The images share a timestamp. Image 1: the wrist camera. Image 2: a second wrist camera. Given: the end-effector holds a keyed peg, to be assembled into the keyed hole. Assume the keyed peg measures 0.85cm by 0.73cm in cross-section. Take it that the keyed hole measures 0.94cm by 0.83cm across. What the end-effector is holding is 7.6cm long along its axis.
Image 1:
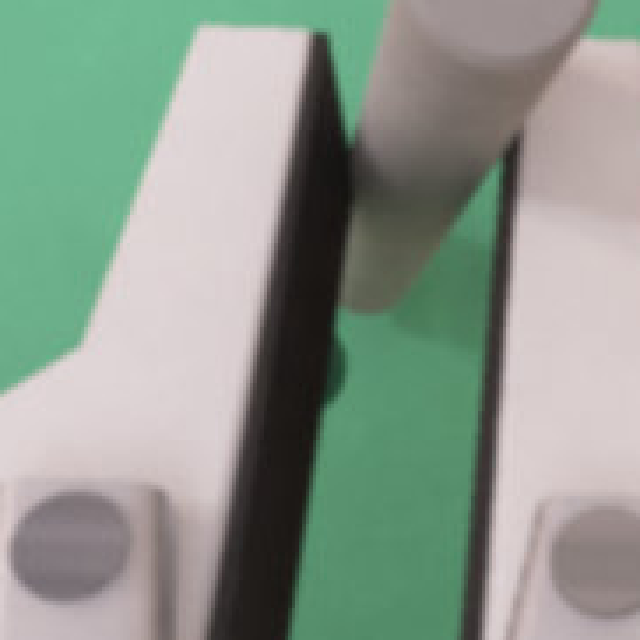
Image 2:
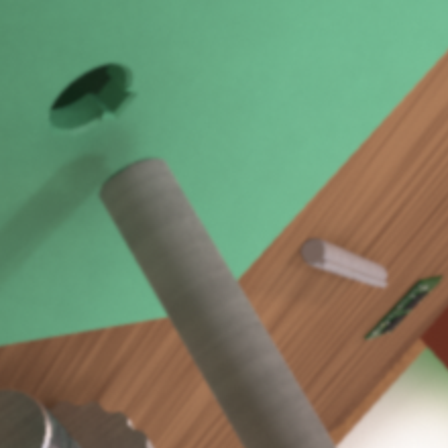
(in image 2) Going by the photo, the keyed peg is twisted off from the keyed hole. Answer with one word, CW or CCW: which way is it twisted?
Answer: CCW
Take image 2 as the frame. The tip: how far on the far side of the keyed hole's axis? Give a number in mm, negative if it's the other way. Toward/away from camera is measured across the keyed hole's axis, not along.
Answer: 9
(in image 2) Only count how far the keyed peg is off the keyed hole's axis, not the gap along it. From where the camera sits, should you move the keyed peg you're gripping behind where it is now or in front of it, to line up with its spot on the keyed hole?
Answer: In front
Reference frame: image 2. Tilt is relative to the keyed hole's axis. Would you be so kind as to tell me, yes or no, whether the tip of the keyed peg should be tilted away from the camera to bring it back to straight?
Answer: Yes
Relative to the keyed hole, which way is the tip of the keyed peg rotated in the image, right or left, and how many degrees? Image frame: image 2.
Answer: Right, 10 degrees
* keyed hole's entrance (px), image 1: (294, 365)
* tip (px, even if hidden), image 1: (366, 269)
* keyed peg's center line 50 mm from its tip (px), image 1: (431, 129)
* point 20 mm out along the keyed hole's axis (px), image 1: (242, 342)
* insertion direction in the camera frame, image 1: [-0.03, 0.15, 0.99]
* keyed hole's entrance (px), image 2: (91, 100)
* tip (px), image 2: (130, 175)
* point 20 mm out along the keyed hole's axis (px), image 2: (227, 256)
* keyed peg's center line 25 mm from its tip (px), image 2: (258, 393)
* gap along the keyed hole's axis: 4 mm
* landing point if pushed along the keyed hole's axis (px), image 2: (106, 147)
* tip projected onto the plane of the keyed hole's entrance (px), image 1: (373, 276)
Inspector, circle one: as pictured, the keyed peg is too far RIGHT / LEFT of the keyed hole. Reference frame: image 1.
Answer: Right
